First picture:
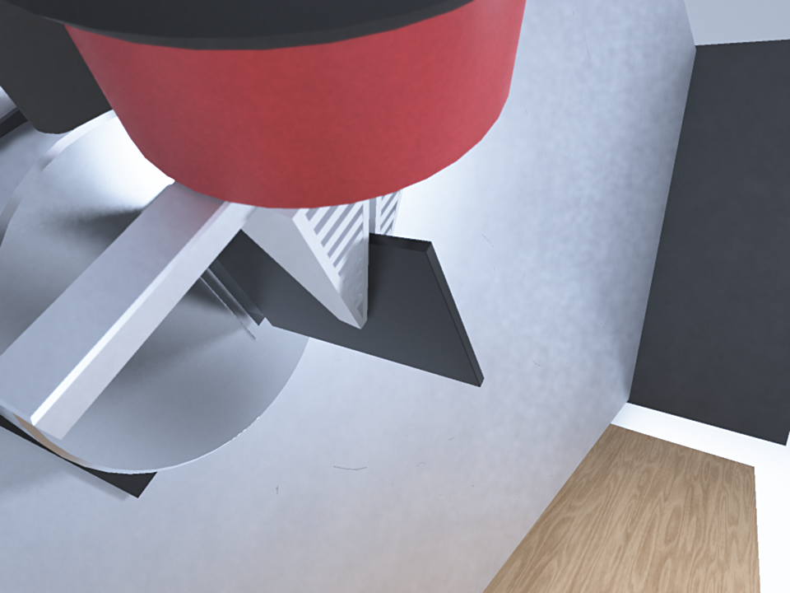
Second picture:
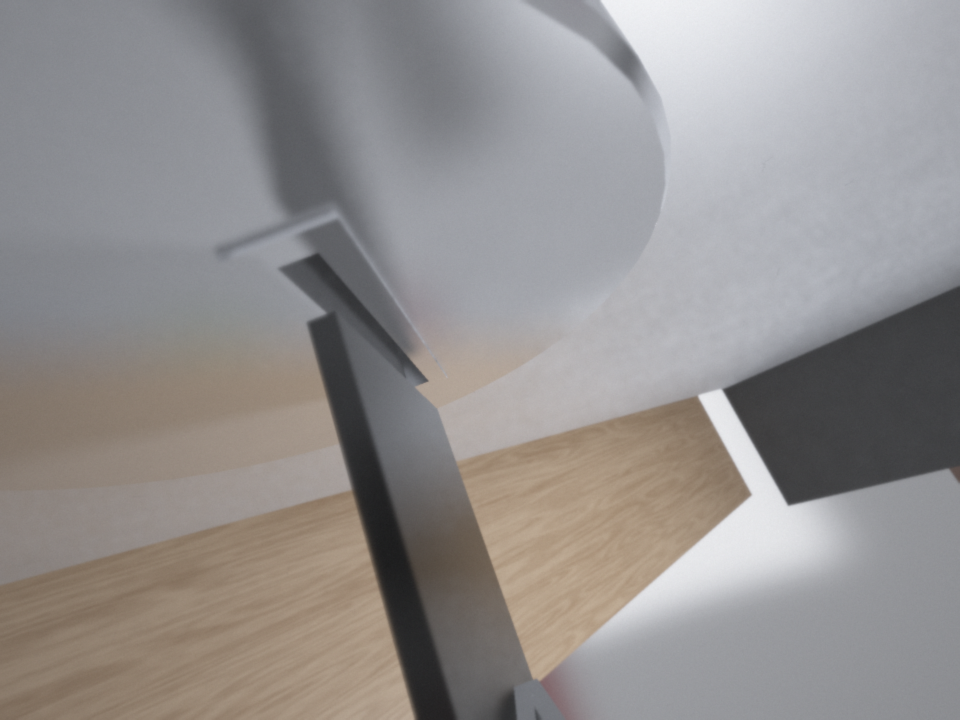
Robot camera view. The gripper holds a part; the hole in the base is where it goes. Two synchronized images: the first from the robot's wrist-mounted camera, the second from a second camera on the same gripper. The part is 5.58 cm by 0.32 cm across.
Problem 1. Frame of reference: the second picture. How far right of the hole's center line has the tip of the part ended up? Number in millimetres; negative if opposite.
0.5
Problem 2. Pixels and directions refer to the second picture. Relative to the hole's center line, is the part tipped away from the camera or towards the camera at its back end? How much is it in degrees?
0°
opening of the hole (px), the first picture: (219, 271)
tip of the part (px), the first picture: (233, 272)
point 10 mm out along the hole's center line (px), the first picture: (239, 275)
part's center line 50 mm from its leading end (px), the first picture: (352, 300)
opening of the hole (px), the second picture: (380, 345)
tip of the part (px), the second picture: (395, 380)
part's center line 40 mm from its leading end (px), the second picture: (483, 647)
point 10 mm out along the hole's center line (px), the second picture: (398, 400)
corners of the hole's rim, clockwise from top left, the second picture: (276, 268), (318, 252), (429, 381), (409, 388)
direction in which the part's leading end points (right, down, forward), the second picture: [-0.36, -0.88, 0.31]
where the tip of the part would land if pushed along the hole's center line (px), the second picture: (383, 344)
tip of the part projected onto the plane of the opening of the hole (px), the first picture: (220, 269)
